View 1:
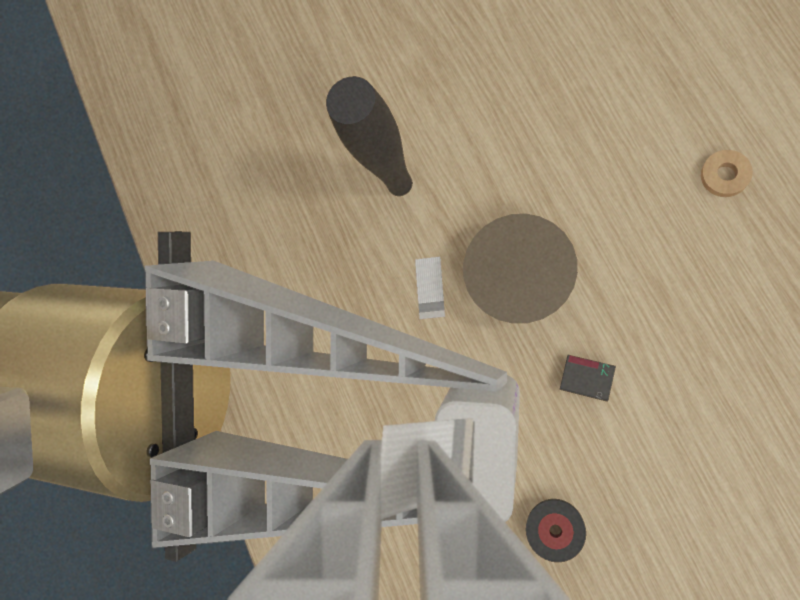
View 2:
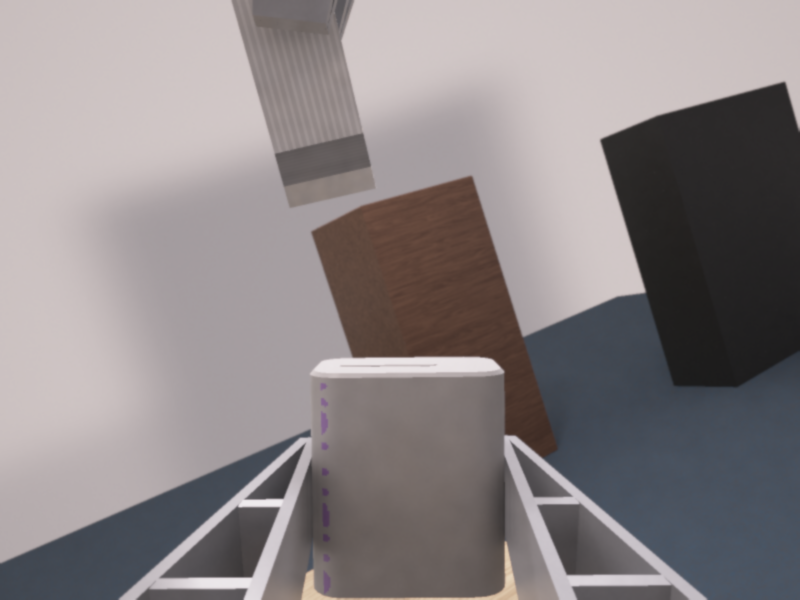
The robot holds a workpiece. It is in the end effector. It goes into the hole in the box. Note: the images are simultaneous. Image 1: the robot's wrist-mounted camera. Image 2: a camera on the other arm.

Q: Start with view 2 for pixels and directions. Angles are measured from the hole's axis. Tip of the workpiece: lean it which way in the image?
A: Left
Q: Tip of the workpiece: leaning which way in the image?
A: Right
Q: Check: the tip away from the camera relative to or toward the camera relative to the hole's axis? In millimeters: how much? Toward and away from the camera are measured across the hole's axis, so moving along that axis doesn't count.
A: 3.1 mm away
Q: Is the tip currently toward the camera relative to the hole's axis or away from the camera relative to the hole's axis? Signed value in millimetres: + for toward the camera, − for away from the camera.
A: -3.1
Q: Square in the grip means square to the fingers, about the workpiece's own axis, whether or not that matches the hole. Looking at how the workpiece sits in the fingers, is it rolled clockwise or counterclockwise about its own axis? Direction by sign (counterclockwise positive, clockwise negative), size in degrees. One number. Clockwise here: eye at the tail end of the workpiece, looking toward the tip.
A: -5.4
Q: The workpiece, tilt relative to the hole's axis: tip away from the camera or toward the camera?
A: away
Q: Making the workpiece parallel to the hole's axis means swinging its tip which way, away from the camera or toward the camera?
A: toward
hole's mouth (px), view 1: [469, 452]
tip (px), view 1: [468, 454]
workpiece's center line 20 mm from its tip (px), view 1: [428, 462]
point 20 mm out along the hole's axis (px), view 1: [461, 479]
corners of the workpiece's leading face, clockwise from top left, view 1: [468, 418], [473, 418], [467, 492], [462, 491]
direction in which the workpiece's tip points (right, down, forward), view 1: [0.47, 0.11, 0.87]
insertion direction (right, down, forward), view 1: [0.19, -0.11, 0.97]
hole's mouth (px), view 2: [388, 365]
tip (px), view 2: [333, 197]
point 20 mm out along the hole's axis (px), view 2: [387, 254]
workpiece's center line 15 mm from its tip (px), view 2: [311, 114]
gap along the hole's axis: 30.4 mm
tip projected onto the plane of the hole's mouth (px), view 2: [335, 364]
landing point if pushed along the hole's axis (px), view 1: [479, 417]
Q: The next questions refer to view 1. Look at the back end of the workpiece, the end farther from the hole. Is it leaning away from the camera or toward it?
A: Toward it
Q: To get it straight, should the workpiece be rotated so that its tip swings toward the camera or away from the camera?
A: Toward the camera
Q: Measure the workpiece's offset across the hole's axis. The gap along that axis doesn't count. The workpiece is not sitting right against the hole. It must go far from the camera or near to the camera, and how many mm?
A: Far from the camera, by 10.1 mm.
